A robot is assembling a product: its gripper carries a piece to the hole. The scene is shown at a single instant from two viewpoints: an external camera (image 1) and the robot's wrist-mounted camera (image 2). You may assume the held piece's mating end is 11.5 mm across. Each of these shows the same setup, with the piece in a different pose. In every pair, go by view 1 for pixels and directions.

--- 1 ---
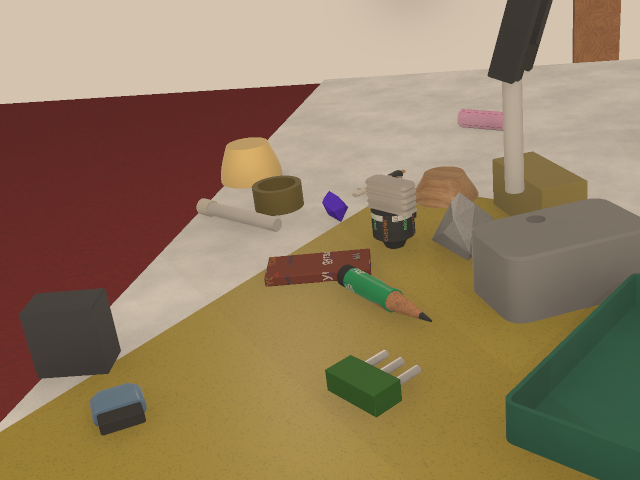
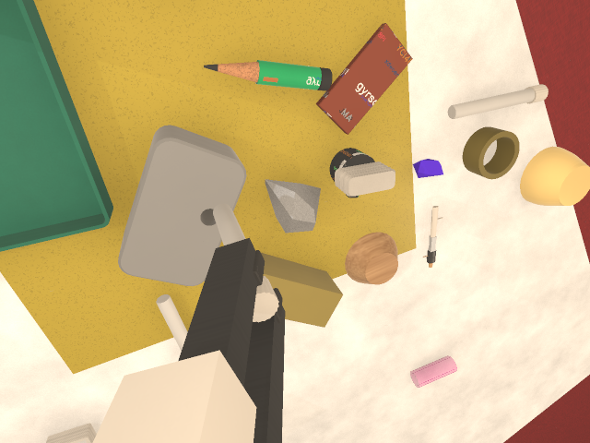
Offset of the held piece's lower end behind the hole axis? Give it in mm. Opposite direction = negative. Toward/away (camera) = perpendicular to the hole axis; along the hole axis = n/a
-6.1
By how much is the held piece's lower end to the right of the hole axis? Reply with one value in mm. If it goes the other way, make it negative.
-12.5
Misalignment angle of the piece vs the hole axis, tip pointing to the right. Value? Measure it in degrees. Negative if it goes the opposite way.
0
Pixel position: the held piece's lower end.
[514, 191]
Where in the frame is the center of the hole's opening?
[535, 219]
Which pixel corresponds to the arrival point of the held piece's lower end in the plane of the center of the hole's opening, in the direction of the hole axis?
[515, 223]

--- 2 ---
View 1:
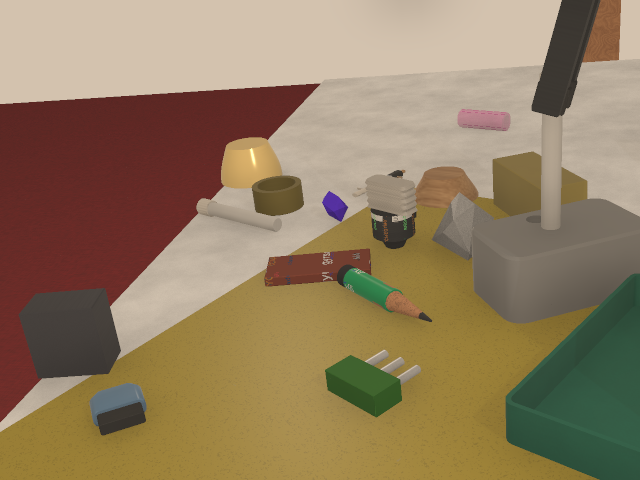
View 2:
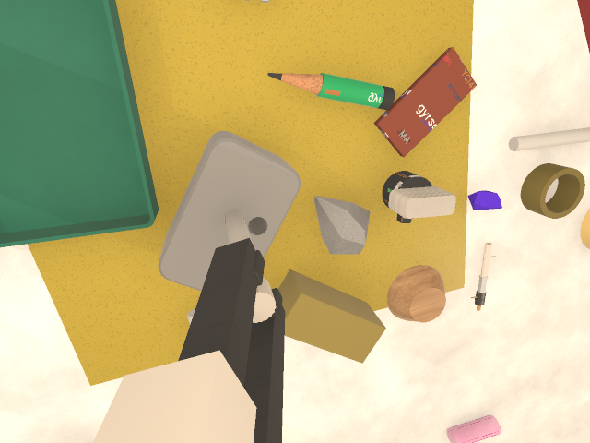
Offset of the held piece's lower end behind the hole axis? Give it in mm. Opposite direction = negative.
-13.9
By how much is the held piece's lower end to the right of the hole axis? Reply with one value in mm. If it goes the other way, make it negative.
8.7
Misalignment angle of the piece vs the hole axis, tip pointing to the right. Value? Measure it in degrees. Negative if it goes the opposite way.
-1
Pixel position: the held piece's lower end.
[550, 227]
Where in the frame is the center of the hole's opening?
[535, 219]
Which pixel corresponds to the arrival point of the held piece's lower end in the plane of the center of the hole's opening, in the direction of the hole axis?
[550, 228]

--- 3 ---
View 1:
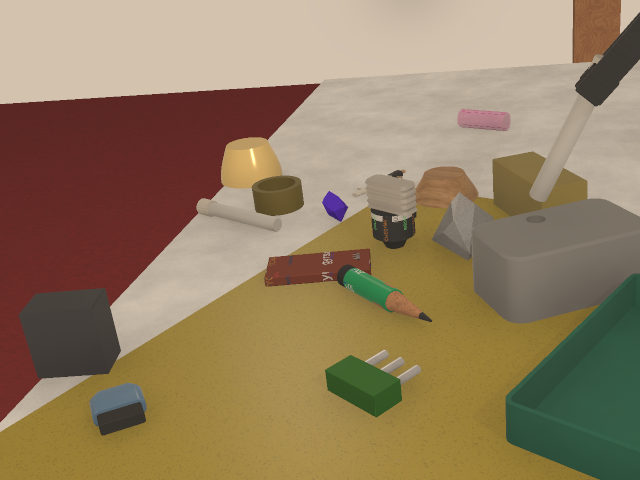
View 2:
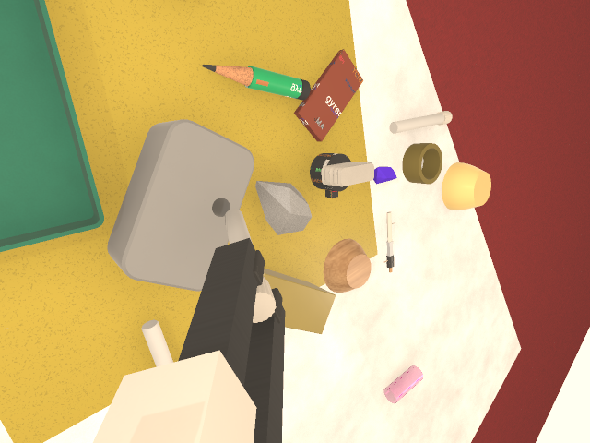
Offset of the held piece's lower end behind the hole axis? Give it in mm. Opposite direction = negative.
4.8
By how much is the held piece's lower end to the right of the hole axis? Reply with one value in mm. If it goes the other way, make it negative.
1.0
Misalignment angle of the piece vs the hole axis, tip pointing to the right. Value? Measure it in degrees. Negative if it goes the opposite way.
-24
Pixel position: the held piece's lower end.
[537, 197]
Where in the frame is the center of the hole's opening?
[535, 219]
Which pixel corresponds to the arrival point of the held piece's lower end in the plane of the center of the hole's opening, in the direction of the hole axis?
[537, 216]

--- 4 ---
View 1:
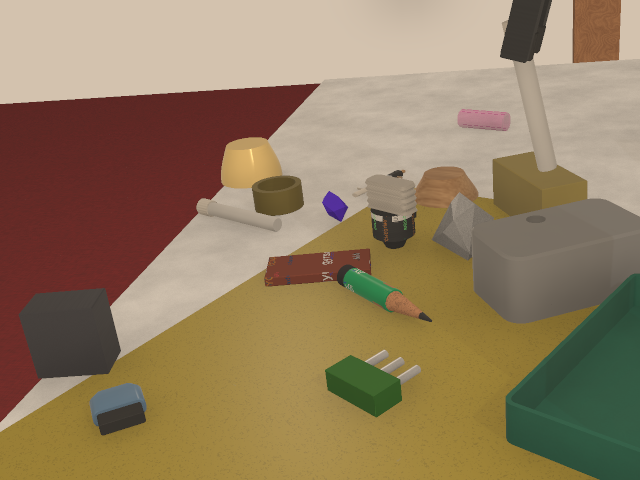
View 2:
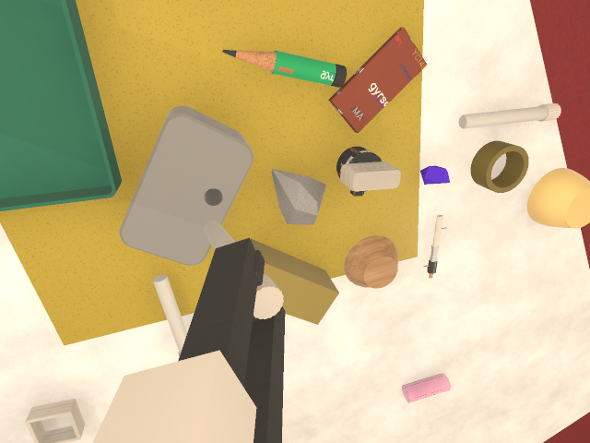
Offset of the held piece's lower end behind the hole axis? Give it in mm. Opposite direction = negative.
6.5
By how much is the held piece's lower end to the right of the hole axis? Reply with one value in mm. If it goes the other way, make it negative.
7.2
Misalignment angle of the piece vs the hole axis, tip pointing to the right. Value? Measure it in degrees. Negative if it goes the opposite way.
12
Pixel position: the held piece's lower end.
[547, 168]
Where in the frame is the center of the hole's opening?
[535, 219]
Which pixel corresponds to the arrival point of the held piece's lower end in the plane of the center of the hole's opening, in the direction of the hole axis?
[547, 215]

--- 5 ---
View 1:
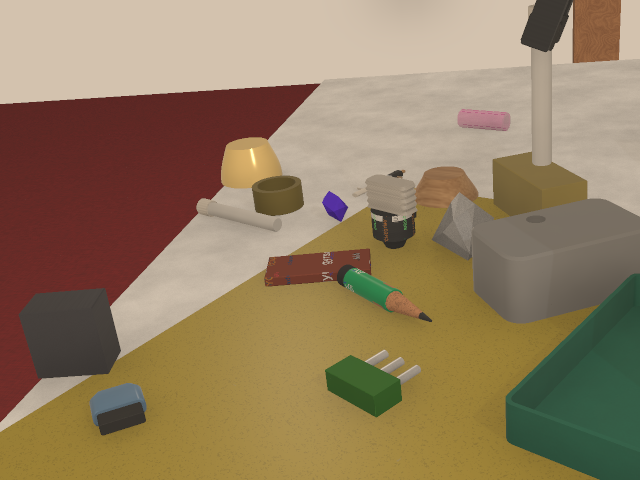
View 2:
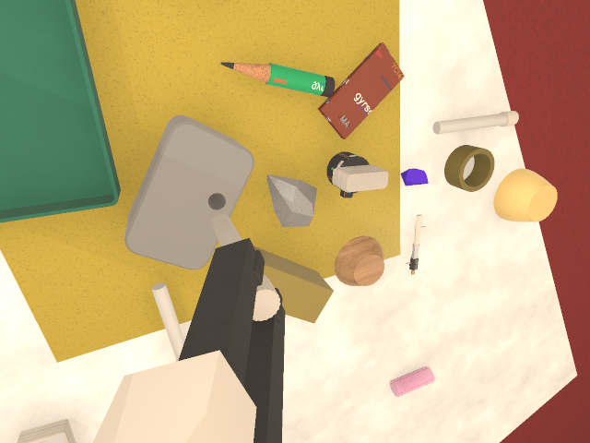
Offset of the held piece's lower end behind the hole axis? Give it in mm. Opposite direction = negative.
-0.6
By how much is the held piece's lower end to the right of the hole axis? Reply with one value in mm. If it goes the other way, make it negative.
3.6
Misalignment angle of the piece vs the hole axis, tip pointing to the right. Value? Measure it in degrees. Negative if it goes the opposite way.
0
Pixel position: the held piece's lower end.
[541, 163]
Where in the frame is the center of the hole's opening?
[535, 219]
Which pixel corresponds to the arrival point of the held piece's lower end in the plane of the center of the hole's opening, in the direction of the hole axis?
[541, 219]

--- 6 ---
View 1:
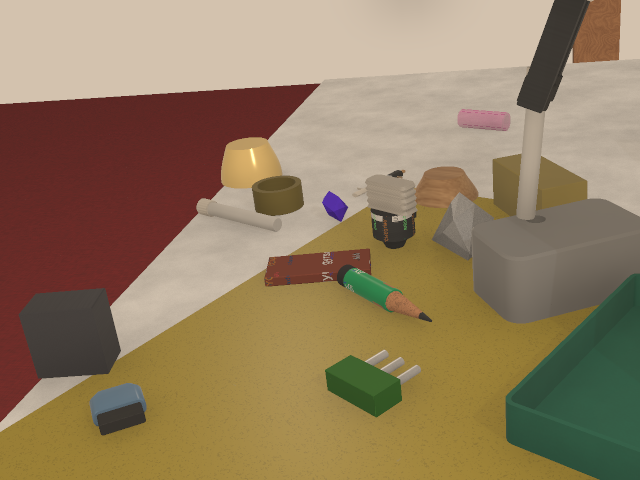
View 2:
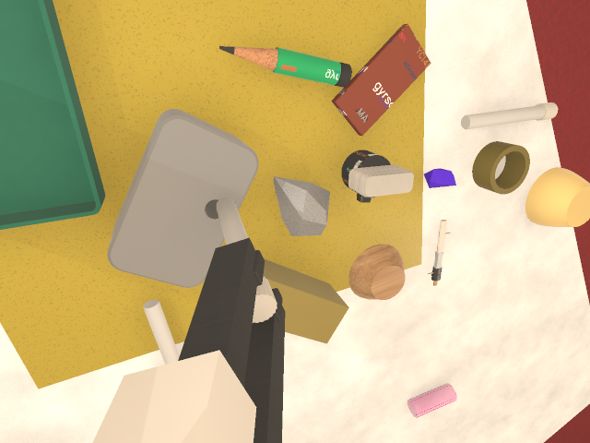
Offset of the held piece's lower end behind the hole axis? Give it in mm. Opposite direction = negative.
1.4
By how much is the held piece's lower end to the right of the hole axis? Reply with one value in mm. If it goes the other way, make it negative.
-6.3
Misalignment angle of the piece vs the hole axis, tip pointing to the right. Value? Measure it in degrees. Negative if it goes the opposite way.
-5
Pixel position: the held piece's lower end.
[525, 217]
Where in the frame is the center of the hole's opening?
[535, 219]
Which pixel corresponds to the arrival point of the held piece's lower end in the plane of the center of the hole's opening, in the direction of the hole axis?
[525, 218]
